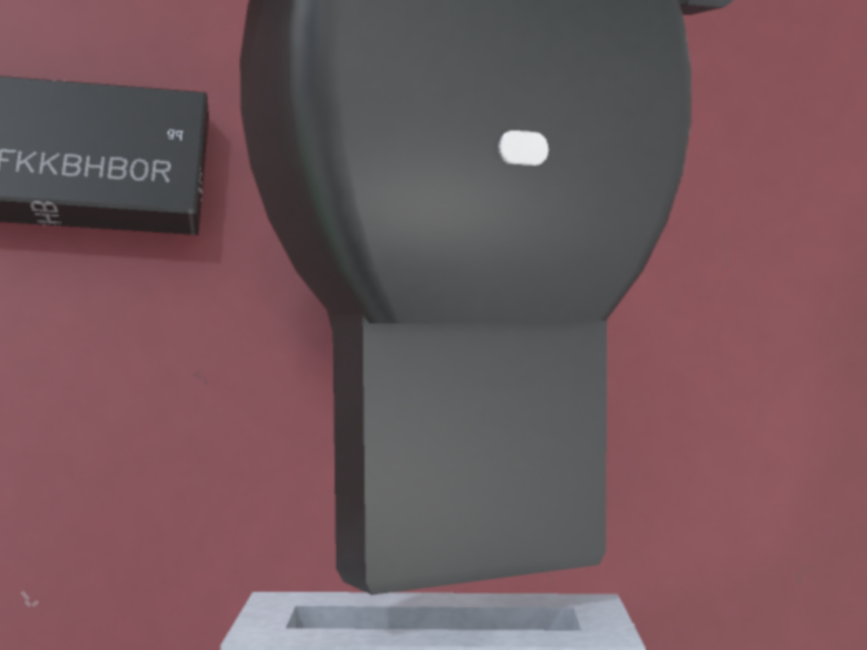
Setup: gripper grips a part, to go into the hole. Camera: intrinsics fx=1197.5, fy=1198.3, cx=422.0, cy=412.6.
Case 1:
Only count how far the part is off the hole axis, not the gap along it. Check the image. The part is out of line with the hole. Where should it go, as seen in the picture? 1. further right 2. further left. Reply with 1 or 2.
2
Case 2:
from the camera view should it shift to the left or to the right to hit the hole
to the left
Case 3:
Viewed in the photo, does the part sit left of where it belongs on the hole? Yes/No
No
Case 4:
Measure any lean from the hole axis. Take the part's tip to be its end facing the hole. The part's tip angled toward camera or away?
toward
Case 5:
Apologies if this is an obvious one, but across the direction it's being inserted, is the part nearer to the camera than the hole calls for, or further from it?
further
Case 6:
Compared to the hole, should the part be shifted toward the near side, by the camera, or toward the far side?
Toward the near side, 1 mm.
